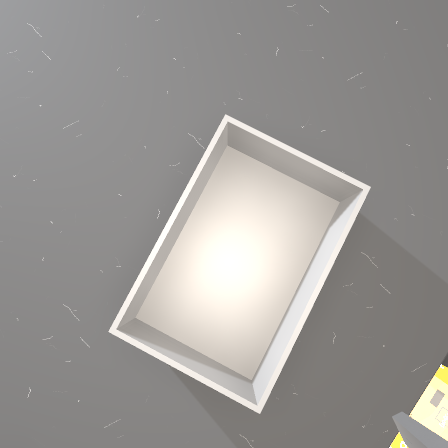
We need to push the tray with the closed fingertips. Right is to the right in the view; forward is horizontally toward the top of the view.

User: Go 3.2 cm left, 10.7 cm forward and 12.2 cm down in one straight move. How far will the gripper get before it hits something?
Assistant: About 9.4 cm
